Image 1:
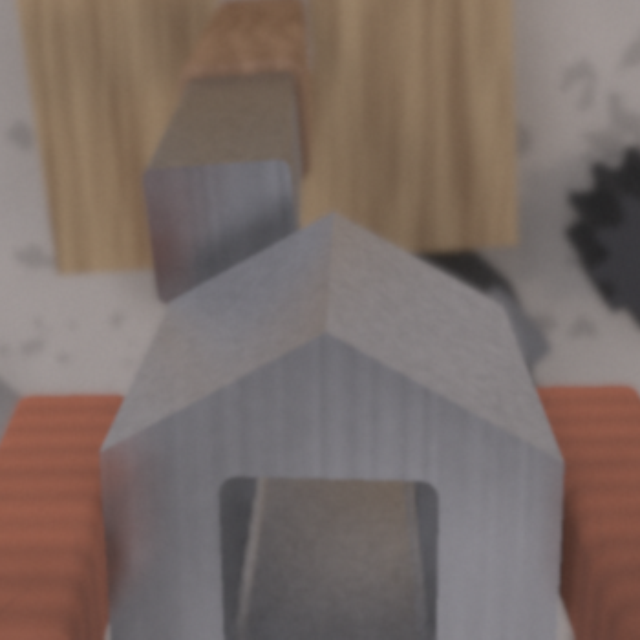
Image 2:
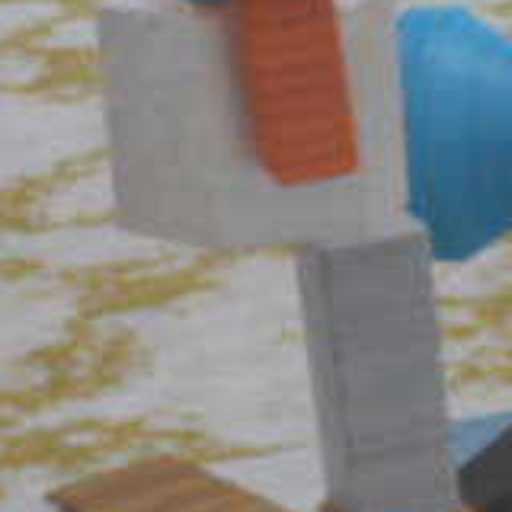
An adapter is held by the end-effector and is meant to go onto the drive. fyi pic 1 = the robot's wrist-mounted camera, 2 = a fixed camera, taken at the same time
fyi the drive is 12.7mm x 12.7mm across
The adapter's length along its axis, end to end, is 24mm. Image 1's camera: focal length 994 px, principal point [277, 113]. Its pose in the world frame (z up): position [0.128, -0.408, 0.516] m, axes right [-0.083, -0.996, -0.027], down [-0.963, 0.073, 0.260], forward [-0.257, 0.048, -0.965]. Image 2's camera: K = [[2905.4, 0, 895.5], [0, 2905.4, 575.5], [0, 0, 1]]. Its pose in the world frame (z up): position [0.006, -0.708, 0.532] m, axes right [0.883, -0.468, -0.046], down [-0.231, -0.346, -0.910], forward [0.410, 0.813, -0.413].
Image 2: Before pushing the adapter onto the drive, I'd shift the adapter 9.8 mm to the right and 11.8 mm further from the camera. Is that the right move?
No. Tilt the adapter's tail end 3.2° to the left and 3.2° nearer to the camera, pivoting on its leading end. Turn it 3.5° anticlockwise, as seen from its tail end. Then make that move, and guide it straight on.
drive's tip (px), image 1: [222, 233]
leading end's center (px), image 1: [335, 391]
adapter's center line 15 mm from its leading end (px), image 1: [331, 492]
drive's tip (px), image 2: [357, 224]
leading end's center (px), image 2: [265, 217]
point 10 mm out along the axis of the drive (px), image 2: [346, 138]
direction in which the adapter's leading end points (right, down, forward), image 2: [0.00, 0.94, 0.35]
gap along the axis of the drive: 5.5 mm
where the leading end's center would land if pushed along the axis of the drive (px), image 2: [272, 265]
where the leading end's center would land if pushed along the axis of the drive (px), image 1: [333, 358]
